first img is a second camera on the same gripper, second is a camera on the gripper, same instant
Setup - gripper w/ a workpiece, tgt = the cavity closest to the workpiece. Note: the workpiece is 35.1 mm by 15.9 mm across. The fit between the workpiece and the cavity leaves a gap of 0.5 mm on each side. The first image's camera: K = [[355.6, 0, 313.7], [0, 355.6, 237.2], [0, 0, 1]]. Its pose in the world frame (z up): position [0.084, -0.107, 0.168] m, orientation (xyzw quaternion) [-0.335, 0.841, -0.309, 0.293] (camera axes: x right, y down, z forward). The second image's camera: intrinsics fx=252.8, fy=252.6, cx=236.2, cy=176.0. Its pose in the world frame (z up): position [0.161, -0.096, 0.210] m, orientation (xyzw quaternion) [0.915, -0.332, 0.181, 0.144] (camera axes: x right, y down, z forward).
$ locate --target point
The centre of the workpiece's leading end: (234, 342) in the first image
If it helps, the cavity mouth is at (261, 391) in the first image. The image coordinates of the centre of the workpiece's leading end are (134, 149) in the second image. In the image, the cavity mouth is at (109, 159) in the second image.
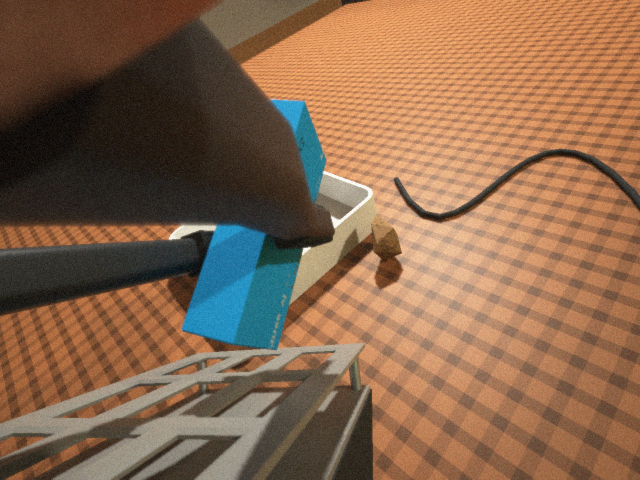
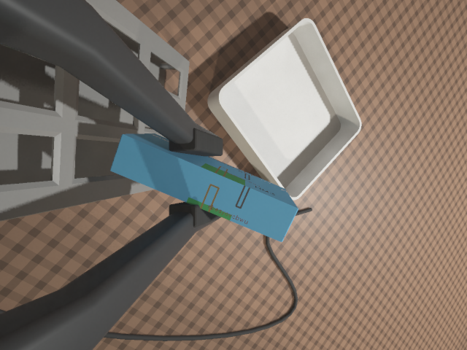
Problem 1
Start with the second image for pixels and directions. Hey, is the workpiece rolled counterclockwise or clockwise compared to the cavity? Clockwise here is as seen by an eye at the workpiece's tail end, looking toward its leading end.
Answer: counterclockwise
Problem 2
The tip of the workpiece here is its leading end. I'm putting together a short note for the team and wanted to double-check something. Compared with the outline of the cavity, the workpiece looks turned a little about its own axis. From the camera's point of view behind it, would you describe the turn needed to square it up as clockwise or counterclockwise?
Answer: Clockwise
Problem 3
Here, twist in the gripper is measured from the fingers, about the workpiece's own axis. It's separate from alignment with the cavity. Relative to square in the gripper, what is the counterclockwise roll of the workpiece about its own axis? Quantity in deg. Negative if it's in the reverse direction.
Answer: 11
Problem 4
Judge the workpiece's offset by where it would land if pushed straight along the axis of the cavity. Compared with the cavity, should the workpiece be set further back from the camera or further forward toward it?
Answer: Further back
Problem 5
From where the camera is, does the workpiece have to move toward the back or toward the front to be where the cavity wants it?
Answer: back
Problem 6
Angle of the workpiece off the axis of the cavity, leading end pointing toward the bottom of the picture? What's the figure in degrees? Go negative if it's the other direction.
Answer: -15
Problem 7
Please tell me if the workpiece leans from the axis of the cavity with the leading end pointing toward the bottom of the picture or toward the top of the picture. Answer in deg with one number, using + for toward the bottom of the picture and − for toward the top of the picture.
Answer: -15
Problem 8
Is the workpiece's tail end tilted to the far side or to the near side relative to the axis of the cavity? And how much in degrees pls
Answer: far side, 16 degrees
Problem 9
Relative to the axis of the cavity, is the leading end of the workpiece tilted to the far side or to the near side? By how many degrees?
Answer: near side, 16 degrees
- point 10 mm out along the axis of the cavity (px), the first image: (258, 357)
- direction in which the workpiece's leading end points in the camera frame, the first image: [-0.24, 0.93, -0.28]
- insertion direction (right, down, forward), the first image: [0.11, 0.99, -0.13]
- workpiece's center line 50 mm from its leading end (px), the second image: (233, 190)
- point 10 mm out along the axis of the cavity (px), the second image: (126, 161)
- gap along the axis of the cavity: 15.4 mm
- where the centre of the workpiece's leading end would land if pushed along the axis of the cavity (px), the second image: (107, 145)
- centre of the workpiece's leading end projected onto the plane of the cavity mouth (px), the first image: (238, 394)
